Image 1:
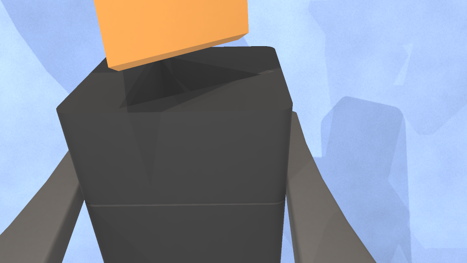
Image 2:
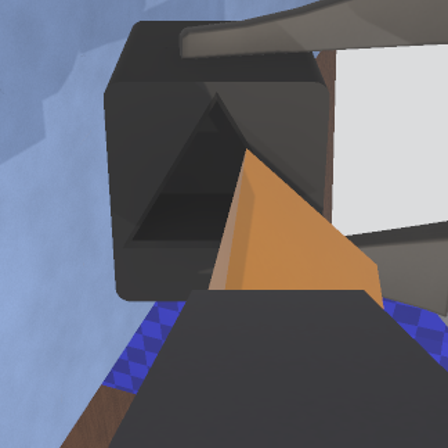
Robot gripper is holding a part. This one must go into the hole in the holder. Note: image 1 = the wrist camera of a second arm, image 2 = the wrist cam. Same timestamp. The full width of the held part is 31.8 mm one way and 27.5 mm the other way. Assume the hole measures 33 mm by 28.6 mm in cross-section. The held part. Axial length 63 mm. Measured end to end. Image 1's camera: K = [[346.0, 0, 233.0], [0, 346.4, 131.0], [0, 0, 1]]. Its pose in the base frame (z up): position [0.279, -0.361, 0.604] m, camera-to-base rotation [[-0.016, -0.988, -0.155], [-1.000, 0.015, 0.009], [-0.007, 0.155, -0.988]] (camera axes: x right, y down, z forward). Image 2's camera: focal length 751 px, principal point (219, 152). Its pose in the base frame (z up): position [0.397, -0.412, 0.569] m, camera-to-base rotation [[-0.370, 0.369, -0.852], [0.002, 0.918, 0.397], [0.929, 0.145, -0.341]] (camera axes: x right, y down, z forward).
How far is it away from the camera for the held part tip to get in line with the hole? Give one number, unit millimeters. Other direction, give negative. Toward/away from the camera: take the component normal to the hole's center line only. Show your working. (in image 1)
Image 1: tip at (160, 49), hole at (185, 72)
Image 2: tip at (276, 236), hole at (216, 199)
Let g be the gap along the axis, d the offset away from image 1's camera, and s the offset to the right in image 1
s ≈ -4.7 mm
In image 1 it looks 4.9 mm out along the axis: 0.94 g + 0.35 d + 0.01 s = 4.9
In image 2 it looks 10.5 mm across the axis (right is positive): -0.98 d - 0.19 s = 10.5
Solving: g = 8.9 mm, d = -9.8 mm
=> +9.8
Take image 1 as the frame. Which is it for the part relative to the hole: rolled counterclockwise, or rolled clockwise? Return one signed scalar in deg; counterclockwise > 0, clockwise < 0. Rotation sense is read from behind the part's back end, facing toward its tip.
+17
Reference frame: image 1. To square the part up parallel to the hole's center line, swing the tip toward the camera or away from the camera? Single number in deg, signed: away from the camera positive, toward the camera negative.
+6
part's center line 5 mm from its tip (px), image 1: (156, 22)
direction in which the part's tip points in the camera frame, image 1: [0.06, 0.90, 0.42]
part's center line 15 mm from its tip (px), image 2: (273, 286)
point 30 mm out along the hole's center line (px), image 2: (216, 290)
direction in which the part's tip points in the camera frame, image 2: [0.10, -0.44, 0.89]
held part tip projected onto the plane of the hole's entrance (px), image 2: (272, 212)
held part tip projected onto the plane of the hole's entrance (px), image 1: (166, 91)
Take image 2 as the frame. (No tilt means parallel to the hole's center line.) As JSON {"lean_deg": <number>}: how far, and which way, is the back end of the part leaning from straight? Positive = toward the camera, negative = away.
{"lean_deg": -2}
